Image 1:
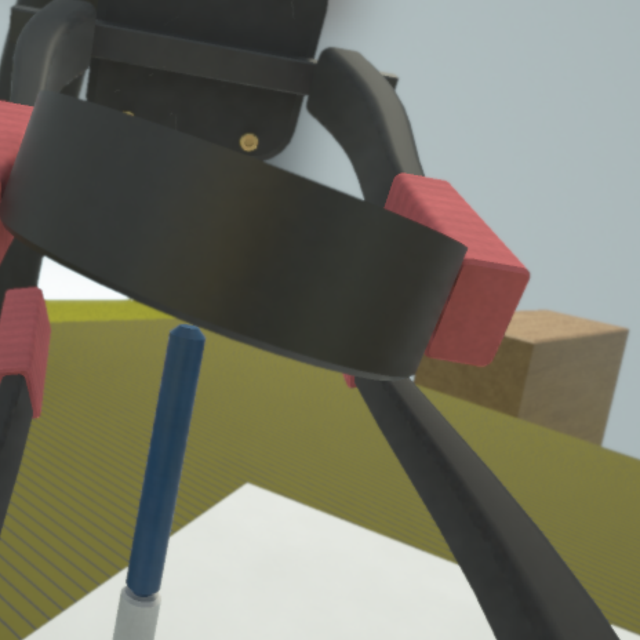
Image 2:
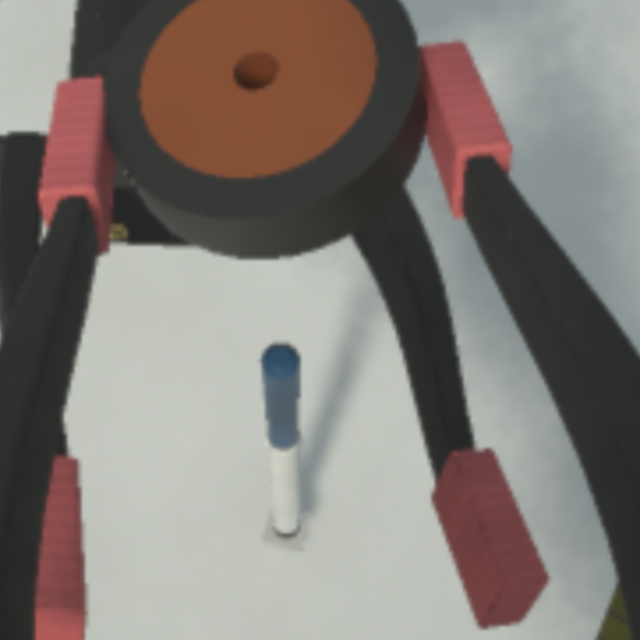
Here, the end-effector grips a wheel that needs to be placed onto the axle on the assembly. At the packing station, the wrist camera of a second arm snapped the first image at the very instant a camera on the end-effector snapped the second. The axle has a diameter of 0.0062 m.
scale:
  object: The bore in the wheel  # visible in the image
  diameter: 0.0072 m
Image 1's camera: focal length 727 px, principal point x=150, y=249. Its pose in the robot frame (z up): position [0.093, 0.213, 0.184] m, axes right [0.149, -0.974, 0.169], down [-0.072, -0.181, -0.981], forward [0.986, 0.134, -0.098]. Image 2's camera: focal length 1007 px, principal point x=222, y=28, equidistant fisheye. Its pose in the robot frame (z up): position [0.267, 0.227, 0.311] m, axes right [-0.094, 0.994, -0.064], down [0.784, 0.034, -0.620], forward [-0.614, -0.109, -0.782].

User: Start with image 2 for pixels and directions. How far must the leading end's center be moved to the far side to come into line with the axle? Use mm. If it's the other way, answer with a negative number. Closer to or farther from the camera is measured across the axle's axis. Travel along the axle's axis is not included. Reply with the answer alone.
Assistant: -36.2
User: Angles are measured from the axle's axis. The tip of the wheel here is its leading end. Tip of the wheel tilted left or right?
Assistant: Right
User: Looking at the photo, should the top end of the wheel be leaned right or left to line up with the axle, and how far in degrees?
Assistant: Right, 10.7°
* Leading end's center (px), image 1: x=201, y=289
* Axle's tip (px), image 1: x=189, y=326
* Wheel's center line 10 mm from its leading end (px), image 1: x=232, y=208
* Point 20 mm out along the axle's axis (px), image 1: x=210, y=209
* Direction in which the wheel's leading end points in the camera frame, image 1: [-0.35, 0.93, 0.10]
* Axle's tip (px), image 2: x=280, y=357
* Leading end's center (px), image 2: x=275, y=122
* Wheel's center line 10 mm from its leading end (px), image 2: x=262, y=88
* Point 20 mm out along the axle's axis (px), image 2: x=278, y=308
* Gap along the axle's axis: 11.7 mm
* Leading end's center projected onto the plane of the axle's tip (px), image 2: x=277, y=158
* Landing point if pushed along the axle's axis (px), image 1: x=184, y=385
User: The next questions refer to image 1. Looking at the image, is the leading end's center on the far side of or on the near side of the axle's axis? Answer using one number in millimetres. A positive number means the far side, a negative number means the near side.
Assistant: -36.1
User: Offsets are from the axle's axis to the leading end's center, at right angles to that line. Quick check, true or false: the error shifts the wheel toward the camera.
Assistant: True
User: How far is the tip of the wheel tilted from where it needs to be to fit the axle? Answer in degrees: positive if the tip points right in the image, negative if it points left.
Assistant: -10.7°
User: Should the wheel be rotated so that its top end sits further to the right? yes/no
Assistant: no
